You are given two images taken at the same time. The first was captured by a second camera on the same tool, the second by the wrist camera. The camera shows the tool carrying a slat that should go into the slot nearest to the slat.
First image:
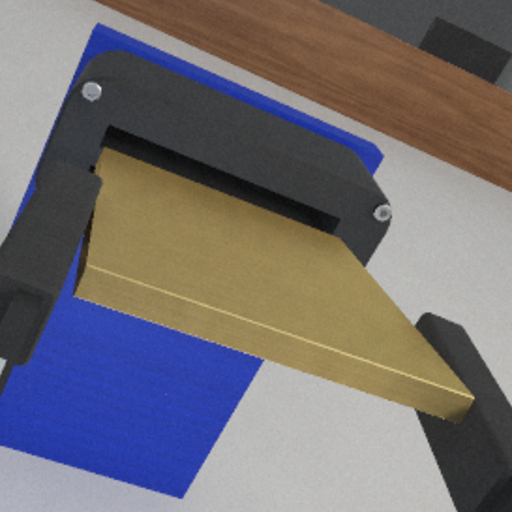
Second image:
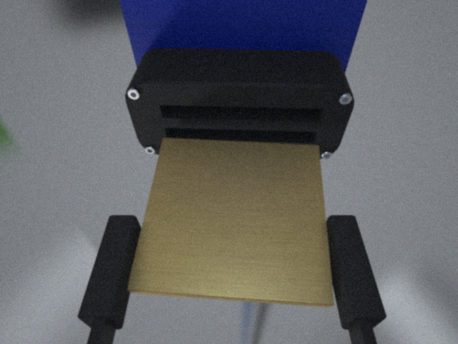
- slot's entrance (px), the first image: (223, 184)
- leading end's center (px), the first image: (222, 203)
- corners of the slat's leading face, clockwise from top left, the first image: (104, 146), (339, 237), (331, 254), (95, 165)
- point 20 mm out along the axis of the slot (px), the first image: (228, 221)
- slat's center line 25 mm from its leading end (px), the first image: (240, 242)
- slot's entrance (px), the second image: (240, 135)
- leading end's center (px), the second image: (240, 144)
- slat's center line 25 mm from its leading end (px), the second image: (236, 193)
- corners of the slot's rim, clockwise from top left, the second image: (164, 127), (317, 131), (314, 143), (166, 139)
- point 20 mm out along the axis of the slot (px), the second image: (239, 166)
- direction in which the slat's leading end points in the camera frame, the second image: [0.07, -0.85, 0.52]
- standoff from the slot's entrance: 8.1 mm
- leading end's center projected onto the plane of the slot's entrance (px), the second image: (240, 132)
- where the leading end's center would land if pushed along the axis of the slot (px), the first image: (221, 188)
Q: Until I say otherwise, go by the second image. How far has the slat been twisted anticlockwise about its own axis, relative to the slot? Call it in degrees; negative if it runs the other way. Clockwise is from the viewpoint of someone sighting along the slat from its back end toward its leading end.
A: 0
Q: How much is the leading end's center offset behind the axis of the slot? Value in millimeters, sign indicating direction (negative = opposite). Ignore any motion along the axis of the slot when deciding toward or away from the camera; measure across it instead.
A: -1.6
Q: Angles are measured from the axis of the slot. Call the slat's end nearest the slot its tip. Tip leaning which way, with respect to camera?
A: Toward the camera.
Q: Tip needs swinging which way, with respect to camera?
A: Away from the camera.
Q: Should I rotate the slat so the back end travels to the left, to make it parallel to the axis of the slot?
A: no
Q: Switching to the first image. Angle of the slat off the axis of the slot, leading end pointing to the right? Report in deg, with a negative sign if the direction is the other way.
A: -7
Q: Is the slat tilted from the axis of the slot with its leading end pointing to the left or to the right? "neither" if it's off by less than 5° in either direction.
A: left
